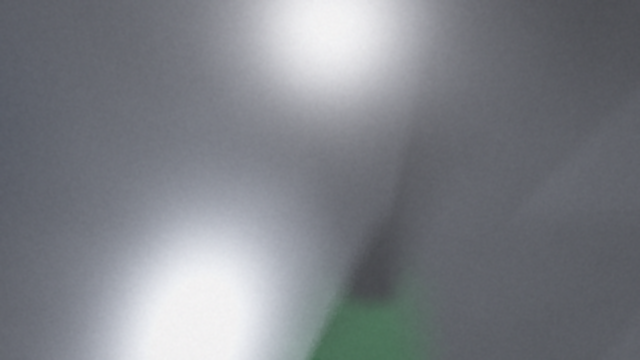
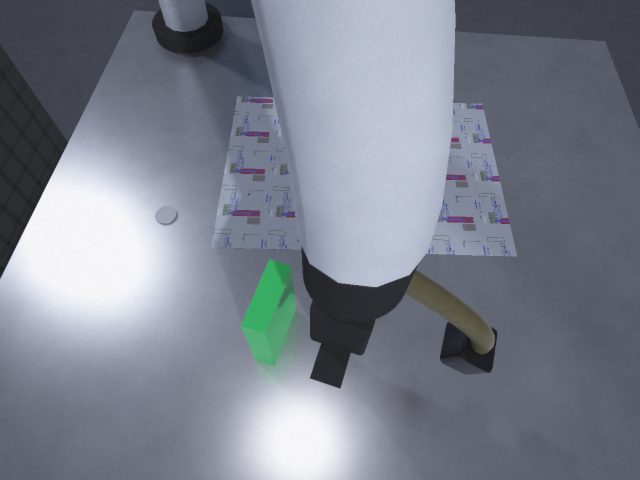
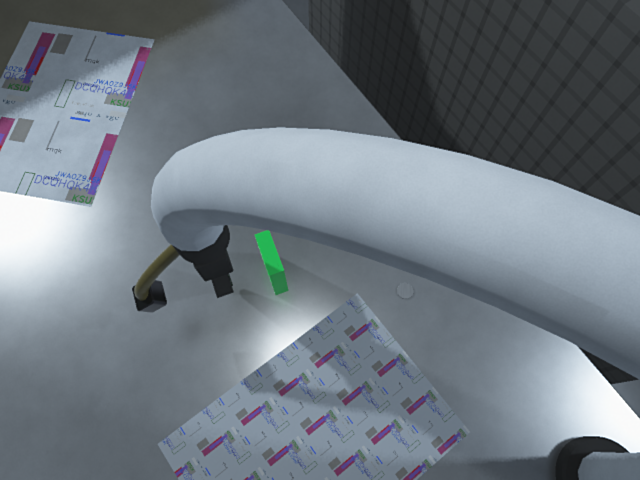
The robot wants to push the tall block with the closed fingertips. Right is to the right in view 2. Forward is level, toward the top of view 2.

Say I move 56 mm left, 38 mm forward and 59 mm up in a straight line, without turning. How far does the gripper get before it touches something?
About 63 mm
